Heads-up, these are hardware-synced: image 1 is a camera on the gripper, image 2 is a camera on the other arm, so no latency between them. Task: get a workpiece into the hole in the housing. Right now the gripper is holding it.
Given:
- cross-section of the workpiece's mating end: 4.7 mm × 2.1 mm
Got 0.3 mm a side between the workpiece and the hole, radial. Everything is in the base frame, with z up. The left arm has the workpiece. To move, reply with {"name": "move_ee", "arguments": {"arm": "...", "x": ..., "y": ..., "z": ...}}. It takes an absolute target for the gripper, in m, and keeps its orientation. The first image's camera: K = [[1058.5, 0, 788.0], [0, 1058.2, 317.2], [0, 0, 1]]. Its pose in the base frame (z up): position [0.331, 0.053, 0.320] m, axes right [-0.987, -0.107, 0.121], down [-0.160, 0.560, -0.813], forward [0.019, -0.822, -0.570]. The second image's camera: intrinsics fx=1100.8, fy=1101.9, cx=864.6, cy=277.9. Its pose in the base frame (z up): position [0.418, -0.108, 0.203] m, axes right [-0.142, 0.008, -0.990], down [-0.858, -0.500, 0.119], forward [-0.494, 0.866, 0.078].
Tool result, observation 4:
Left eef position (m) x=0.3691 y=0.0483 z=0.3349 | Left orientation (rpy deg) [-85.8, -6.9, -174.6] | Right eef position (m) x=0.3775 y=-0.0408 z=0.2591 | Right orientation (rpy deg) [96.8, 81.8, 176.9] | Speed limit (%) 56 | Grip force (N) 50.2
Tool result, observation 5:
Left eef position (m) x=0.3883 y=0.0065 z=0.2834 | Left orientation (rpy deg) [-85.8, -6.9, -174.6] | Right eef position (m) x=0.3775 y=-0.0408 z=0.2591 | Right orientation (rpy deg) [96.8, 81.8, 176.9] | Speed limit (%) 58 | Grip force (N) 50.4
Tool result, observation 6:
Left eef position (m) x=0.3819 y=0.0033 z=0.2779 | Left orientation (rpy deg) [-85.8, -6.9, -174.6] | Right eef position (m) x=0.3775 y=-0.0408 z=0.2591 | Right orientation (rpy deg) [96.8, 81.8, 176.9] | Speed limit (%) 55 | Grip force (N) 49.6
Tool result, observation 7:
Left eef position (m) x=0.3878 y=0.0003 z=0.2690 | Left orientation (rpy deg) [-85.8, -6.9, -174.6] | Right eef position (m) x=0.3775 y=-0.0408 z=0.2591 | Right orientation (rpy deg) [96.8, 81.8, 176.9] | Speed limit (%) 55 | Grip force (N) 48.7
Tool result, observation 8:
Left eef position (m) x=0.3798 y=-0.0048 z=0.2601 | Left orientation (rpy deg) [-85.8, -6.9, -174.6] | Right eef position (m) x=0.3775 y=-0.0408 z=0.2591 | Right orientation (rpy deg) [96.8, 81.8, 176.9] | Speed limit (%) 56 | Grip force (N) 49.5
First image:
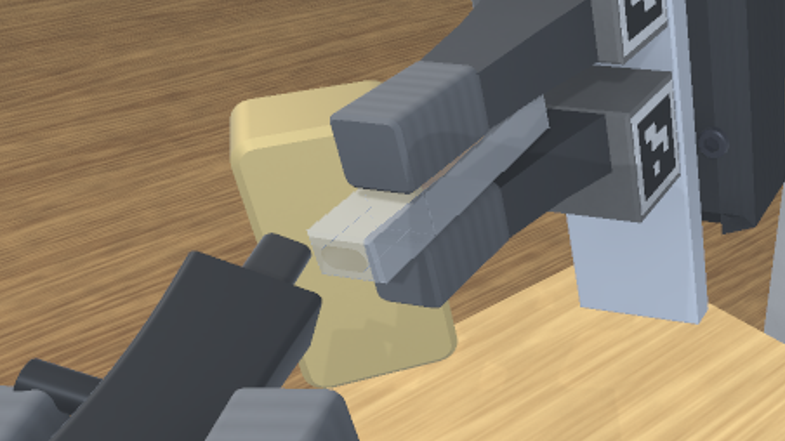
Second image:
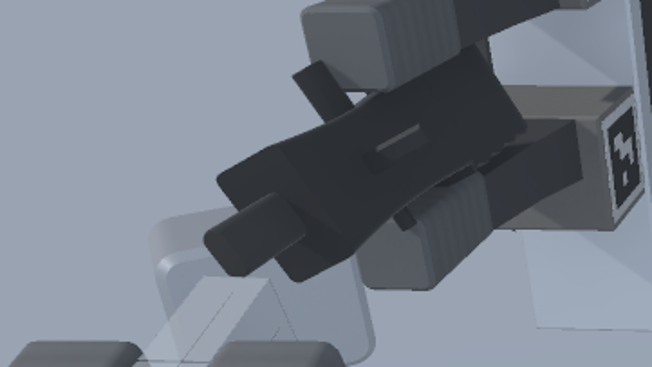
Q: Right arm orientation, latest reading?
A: [96.8, 81.8, 176.9]
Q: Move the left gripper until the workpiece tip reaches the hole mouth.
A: {"name": "move_ee", "arguments": {"arm": "left", "x": 0.3762, "y": -0.0083, "z": 0.2571}}
